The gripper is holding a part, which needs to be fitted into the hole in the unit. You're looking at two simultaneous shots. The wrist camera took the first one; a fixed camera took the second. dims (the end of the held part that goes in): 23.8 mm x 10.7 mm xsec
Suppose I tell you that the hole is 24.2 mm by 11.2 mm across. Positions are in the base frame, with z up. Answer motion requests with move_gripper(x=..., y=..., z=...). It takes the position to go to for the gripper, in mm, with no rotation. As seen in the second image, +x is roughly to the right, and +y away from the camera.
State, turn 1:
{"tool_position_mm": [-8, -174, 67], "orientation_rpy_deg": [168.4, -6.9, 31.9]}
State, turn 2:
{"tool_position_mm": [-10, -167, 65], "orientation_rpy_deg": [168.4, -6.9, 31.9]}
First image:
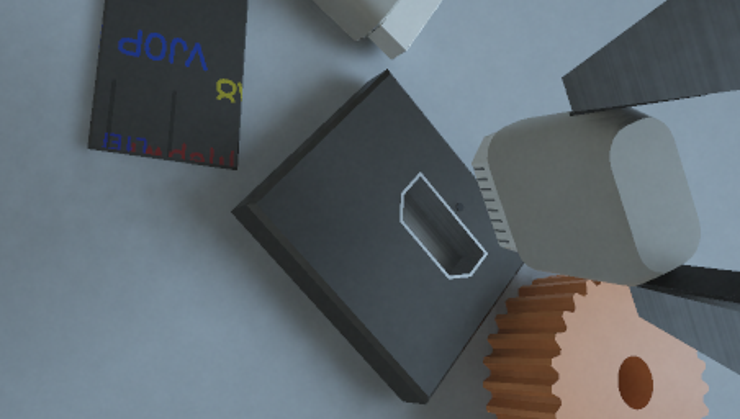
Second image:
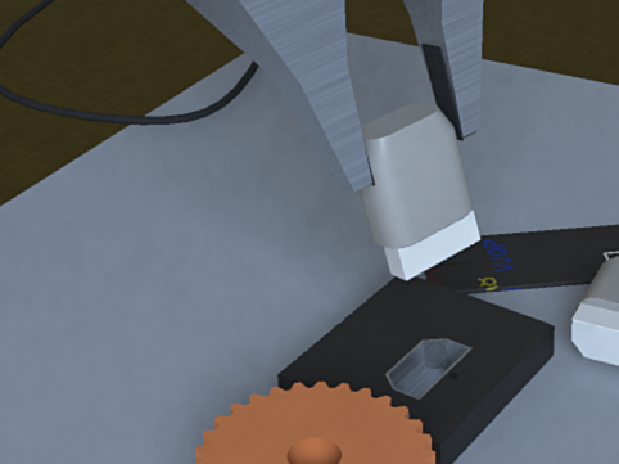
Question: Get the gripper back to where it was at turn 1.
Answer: move_gripper(x=-8, y=-174, z=67)

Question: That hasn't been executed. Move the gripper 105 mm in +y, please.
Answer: move_gripper(x=-10, y=-62, z=65)
